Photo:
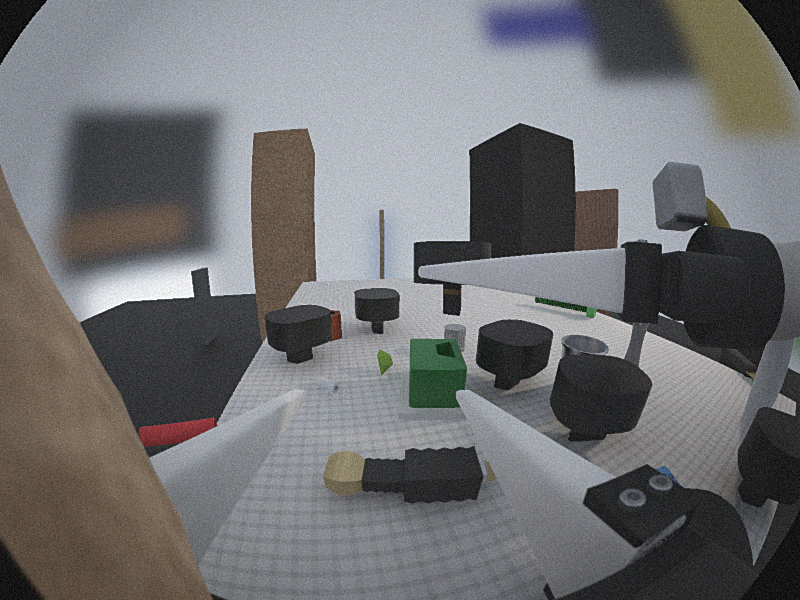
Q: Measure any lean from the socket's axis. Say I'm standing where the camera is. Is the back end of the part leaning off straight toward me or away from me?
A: Away
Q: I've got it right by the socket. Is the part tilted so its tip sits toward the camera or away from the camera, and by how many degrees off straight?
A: Tip toward the camera, 6°
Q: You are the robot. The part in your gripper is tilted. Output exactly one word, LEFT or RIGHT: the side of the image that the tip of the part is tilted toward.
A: RIGHT
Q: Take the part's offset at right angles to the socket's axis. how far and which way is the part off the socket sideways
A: 3.6 mm right
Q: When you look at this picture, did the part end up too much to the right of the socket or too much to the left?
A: right
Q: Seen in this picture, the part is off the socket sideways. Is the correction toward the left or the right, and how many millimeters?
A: Toward the left, 3.6 mm
